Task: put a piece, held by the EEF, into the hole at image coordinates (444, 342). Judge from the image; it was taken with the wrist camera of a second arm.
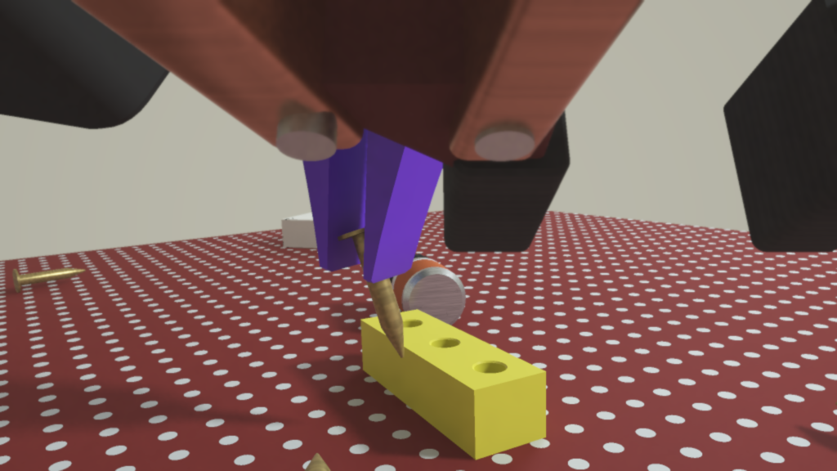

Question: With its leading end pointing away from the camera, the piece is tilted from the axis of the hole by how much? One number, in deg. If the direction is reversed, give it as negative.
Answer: -9
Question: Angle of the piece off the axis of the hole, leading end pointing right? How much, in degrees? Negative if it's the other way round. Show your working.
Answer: Leading end at [402, 357]
30 mm back along its center line: [366, 243]
If it were straight, that would be at [398, 239]
The difference has a component of 33.3 px left
At about 4.03 px/mm, that's 33.3 / 4.03 = 8.3 mm
Its upper end leans asin(8.3 / 30) = 16° that way, so its leading end points right
Final answer: 16
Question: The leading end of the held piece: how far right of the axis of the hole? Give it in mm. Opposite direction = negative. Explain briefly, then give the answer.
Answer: Leading end at [402, 357], hole at [444, 342]
Gap along the axis ≈ 2.3 mm
Pushed straight in, it lands at [403, 366]
Its miss has a component of 42.5 px left
Scale that way ≈ 3.76 px/mm
Offset = 42.5 / 3.76 = 11.3 mm
Final answer: -11.3
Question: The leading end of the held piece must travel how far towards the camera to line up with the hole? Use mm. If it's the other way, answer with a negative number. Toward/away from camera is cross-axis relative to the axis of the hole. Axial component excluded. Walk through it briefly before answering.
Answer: Leading end at [402, 357], hole at [444, 342]
Gap along the axis ≈ 2.3 mm
Pushed straight in, it lands at [403, 366]
Its miss has a component of 22.3 px towards the camera
Scale that way ≈ 1.3 px/mm
Offset = 22.3 / 1.3 = 17.2 mm
Final answer: -17.2
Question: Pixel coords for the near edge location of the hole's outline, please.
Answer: [445, 347]
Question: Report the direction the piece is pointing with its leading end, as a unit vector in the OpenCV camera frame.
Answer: [0.31, 0.95, -0.01]
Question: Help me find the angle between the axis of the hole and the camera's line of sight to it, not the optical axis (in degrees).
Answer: 71
